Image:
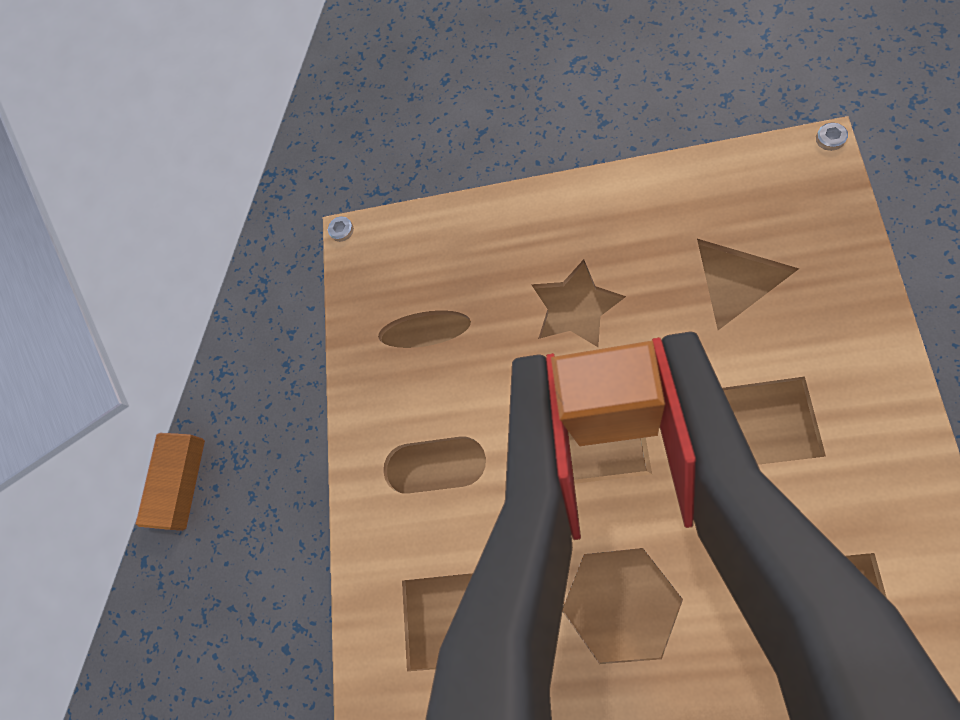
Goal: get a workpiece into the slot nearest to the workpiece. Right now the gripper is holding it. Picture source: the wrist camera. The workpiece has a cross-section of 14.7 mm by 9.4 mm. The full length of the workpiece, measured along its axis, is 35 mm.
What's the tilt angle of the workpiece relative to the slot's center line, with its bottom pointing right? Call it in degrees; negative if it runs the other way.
+2
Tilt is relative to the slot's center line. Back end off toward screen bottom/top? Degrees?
Toward screen bottom, 3°
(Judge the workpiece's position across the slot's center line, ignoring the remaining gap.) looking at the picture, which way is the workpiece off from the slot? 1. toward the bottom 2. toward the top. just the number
2
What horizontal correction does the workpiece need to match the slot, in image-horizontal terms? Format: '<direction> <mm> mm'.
left 3.8 mm
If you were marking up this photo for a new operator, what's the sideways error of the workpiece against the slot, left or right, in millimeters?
Right, 3.8 mm
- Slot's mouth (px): (596, 443)
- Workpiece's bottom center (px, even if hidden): (614, 417)
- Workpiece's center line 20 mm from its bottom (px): (610, 398)
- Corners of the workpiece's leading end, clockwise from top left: (577, 403), (645, 393), (652, 432), (583, 442)
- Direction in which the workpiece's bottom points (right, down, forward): [0.23, 0.24, 0.94]
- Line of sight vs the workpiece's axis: 9°
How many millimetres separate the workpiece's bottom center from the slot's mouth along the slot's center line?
Unclear from nearly end-on: roughly 19 to 35 mm. A side view would settle it.
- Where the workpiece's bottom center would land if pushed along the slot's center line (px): (613, 437)
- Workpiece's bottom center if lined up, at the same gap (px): (594, 424)
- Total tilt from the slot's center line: 4°
